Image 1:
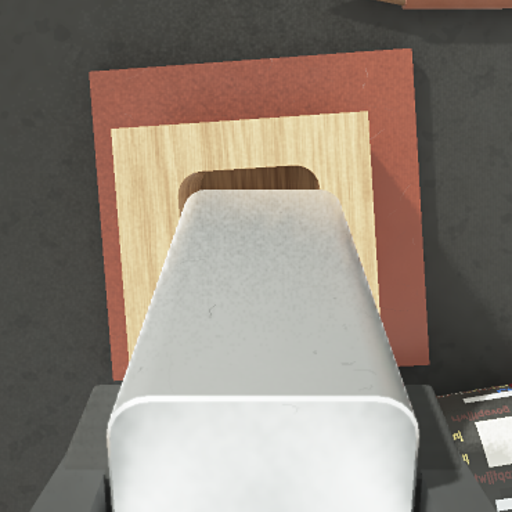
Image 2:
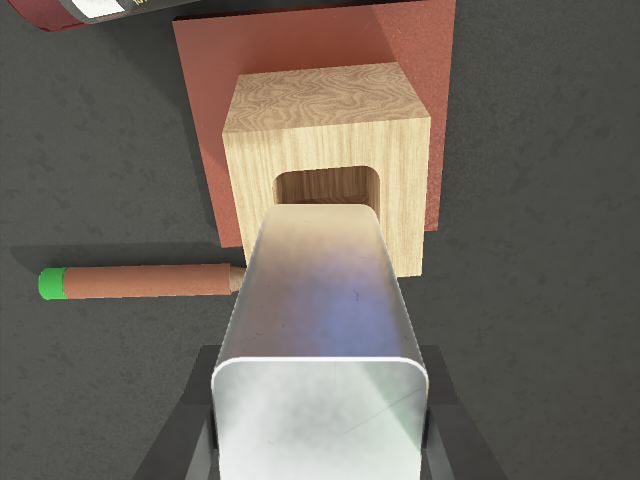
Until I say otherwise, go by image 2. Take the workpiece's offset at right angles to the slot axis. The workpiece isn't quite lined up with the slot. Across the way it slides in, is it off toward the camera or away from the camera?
toward
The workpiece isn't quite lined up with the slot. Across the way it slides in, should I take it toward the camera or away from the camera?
away
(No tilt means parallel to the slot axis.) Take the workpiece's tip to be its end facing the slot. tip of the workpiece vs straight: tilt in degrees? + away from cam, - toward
+13°
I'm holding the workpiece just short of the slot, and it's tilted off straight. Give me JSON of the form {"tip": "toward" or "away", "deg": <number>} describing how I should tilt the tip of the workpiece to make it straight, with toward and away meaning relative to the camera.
{"tip": "toward", "deg": 13}
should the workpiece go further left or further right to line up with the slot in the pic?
further right
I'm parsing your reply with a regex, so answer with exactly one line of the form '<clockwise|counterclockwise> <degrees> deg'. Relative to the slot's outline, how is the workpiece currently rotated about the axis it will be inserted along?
clockwise 4 deg
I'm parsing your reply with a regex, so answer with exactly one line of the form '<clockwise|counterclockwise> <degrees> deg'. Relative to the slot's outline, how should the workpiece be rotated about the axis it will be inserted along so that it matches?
counterclockwise 4 deg
